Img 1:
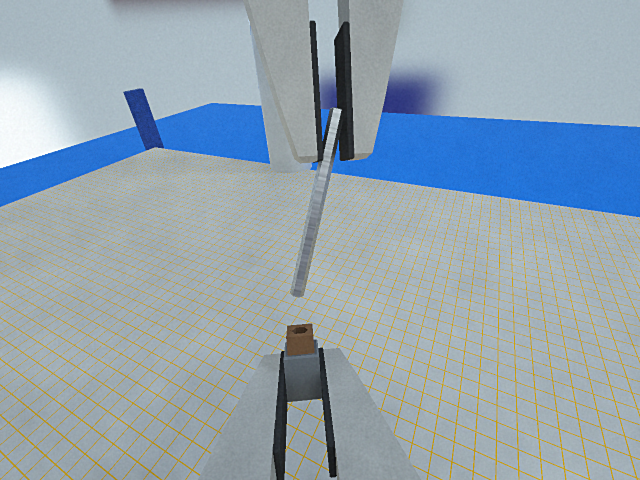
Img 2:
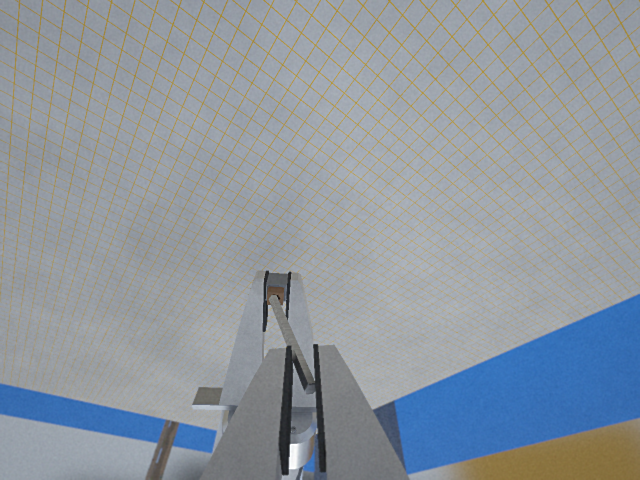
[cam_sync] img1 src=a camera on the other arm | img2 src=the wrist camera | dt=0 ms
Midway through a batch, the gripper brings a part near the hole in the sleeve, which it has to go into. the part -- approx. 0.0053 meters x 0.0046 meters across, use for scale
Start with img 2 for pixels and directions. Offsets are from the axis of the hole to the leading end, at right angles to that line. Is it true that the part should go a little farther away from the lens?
Yes

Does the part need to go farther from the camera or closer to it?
Farther from the camera, by 6 mm.

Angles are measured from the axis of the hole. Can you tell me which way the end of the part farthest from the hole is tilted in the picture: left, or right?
Right

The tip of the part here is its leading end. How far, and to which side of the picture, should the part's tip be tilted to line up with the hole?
16° to the right

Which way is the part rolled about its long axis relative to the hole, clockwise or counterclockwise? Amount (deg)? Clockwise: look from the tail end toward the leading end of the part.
Can't tell exactly from this view: probably between 23° clockwise and 7° counterclockwise. I'd look again from closer, or from another side.

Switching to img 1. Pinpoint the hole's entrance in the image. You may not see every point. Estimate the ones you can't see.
(299, 329)

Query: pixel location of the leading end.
(296, 295)

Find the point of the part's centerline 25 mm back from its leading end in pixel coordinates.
(310, 230)

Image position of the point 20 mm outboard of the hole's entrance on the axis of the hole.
(295, 276)

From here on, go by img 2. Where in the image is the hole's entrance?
(275, 299)

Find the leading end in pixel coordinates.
(273, 298)

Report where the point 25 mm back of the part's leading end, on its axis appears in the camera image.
(283, 323)

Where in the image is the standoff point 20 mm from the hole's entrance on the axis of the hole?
(271, 317)

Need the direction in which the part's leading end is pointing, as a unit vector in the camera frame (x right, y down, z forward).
[-0.33, -0.29, 0.90]

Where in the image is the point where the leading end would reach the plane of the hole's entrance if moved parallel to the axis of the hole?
(275, 289)

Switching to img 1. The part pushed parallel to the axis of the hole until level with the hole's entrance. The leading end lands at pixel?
(298, 321)

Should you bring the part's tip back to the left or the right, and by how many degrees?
The right, 16°

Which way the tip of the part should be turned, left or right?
It should be turned to the right.
